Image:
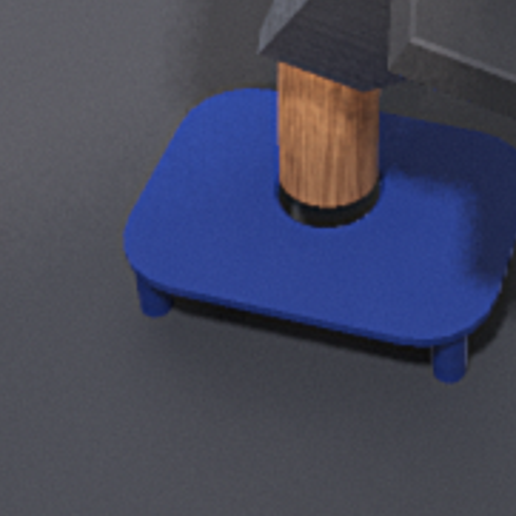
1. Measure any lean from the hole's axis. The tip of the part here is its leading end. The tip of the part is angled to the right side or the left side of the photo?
It is angled to the left side.
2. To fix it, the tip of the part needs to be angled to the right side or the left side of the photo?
It needs to be angled to the right side.
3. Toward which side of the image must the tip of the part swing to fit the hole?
Right
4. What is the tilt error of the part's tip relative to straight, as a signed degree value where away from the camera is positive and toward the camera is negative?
-4°
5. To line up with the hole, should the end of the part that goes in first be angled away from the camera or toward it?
away
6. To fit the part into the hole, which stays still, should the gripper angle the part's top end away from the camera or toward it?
Angle the top end 4 degrees toward the camera.
